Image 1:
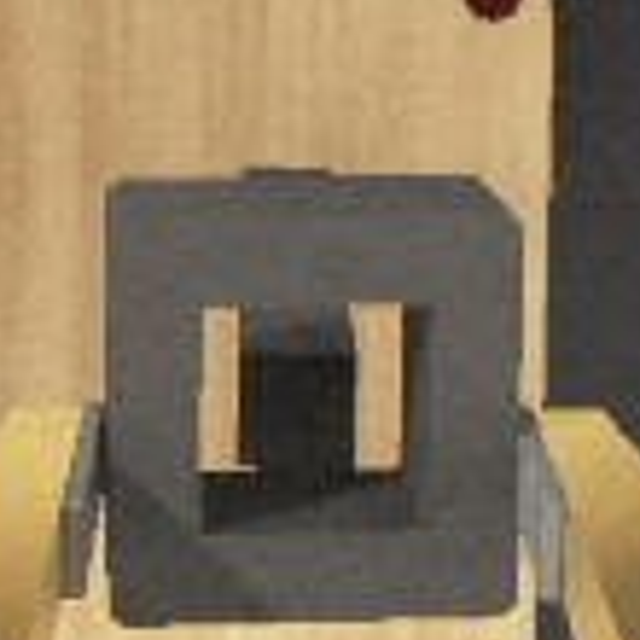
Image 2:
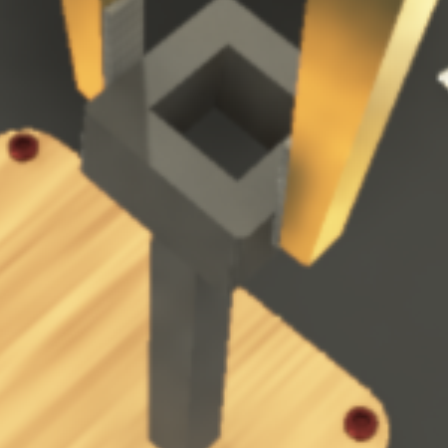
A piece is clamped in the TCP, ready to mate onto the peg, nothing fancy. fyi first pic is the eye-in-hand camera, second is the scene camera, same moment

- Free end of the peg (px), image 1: (296, 411)
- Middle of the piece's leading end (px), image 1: (295, 364)
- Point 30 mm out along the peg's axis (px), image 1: (305, 575)
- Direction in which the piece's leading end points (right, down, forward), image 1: [-0.10, -0.07, 0.99]
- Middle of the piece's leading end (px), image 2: (219, 172)
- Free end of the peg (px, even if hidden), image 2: (195, 211)
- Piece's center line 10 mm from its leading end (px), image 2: (229, 125)
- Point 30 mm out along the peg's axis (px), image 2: (204, 53)
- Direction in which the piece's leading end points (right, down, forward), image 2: [-0.11, 0.58, 0.81]
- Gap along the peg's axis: 4 mm
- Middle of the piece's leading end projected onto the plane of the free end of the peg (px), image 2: (217, 189)
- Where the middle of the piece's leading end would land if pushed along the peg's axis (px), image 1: (294, 349)
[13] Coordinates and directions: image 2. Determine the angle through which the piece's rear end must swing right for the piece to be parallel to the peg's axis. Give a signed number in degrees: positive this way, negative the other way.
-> -4
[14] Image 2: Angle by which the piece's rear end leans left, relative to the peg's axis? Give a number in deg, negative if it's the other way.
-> -4
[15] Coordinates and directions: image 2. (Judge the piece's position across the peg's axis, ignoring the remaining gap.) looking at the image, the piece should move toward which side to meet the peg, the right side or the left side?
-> the left side
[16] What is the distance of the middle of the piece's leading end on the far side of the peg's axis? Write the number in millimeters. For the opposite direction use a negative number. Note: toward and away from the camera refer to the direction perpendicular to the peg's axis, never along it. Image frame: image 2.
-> 3
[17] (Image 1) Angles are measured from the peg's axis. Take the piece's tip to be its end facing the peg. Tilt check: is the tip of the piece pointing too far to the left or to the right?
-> left
